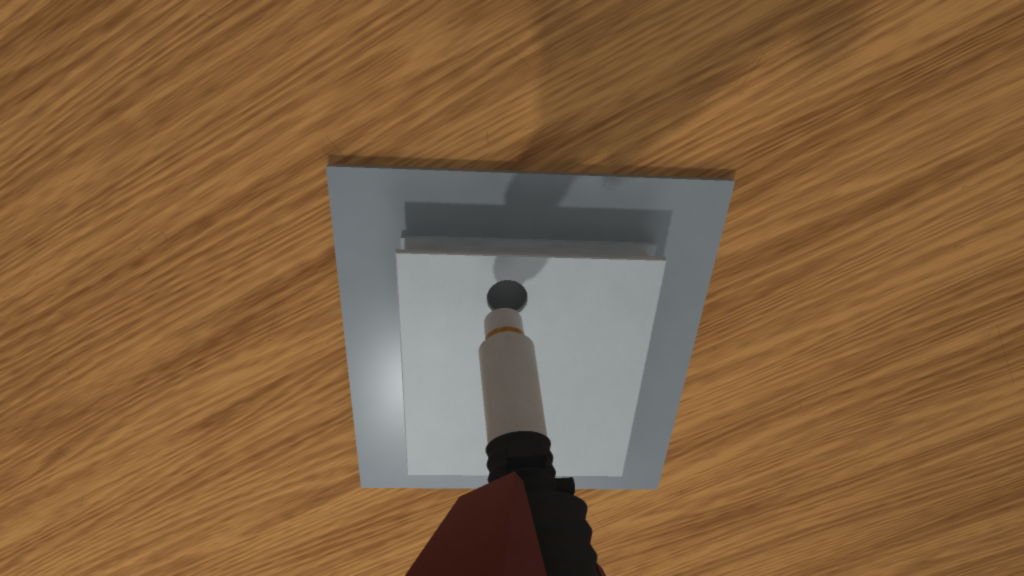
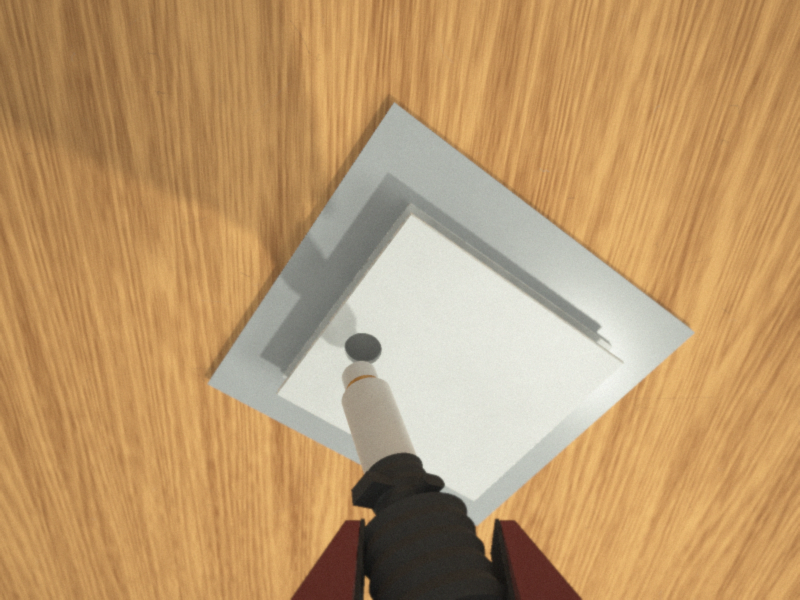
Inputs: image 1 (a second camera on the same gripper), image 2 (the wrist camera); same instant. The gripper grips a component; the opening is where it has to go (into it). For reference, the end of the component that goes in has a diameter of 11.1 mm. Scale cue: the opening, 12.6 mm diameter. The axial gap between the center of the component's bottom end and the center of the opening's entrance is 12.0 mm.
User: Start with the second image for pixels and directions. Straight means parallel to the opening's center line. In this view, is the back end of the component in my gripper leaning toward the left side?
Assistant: No
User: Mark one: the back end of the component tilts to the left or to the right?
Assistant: right
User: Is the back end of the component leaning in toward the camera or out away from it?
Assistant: away
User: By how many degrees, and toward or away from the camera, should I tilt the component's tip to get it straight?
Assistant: 4 degrees, away from the camera.
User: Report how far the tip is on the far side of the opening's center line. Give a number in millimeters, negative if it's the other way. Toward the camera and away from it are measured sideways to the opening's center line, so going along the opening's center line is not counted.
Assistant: 2
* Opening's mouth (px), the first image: (507, 298)
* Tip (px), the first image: (502, 320)
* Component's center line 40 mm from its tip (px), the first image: (518, 449)
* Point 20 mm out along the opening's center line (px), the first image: (510, 333)
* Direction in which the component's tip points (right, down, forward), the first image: [-0.09, -0.71, 0.70]
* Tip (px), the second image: (358, 374)
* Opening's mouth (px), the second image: (362, 349)
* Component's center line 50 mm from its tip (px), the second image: (406, 509)
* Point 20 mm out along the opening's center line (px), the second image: (358, 384)
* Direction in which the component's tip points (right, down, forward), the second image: [-0.29, -0.53, 0.80]
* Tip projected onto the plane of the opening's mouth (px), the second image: (361, 353)
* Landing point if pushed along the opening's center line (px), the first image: (501, 299)
